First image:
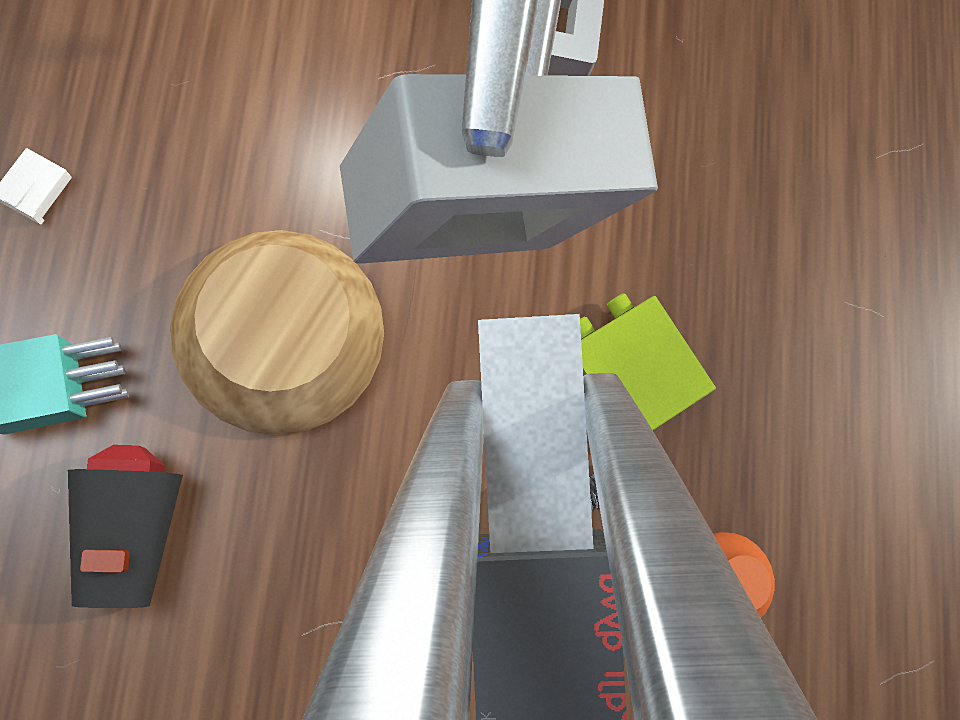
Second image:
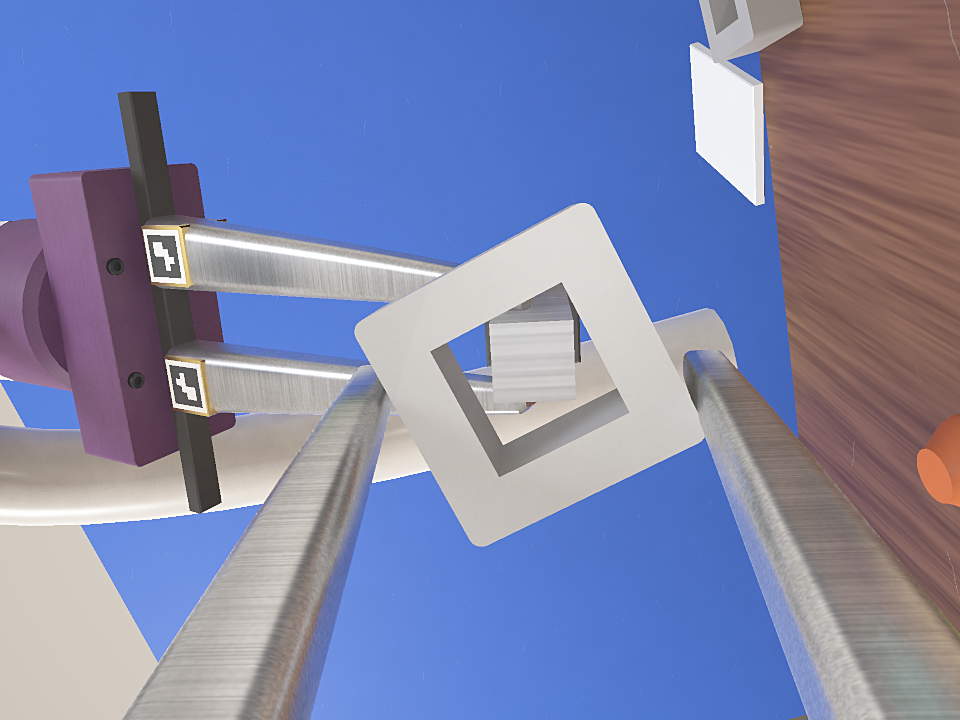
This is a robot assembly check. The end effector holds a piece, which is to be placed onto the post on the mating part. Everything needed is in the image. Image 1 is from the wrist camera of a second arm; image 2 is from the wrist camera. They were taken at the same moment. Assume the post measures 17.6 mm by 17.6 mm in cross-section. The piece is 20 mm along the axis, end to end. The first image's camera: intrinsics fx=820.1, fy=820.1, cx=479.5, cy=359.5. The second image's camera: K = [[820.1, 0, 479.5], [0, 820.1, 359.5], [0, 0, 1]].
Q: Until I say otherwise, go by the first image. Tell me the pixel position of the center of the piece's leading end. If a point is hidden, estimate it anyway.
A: [494, 229]

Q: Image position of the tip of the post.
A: [528, 321]

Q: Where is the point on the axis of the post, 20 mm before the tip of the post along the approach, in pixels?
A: [522, 214]

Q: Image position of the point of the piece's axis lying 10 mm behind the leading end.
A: [486, 176]

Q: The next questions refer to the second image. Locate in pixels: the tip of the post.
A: [532, 362]

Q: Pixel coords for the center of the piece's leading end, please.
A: [529, 360]

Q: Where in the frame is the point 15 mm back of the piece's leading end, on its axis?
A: [529, 376]

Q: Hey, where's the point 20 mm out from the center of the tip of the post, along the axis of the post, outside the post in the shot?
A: [533, 391]

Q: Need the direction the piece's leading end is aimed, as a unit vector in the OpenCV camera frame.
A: [0.06, -0.18, 0.98]

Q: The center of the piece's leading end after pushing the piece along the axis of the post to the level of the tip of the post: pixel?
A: [529, 338]

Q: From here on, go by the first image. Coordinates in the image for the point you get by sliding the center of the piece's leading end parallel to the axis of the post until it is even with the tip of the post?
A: [499, 323]

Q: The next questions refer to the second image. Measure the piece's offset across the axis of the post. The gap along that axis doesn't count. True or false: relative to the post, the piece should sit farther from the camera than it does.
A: True

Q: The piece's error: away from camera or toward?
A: Toward the camera.

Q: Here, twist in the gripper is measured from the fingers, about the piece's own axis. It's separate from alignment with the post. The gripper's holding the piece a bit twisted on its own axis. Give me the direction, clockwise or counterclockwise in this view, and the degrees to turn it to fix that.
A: Clockwise, 25.1°

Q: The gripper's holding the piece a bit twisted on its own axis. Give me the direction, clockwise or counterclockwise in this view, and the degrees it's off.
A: Counterclockwise, 25.1°

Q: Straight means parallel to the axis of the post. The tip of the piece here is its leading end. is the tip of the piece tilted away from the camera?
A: yes

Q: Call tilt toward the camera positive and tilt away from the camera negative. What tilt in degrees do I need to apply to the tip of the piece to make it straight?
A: +5.7°

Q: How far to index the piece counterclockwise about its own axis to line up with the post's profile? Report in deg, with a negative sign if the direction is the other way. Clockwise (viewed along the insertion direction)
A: -25.1

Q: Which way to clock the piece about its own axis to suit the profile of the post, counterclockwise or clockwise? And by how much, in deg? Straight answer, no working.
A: clockwise, 25.1°
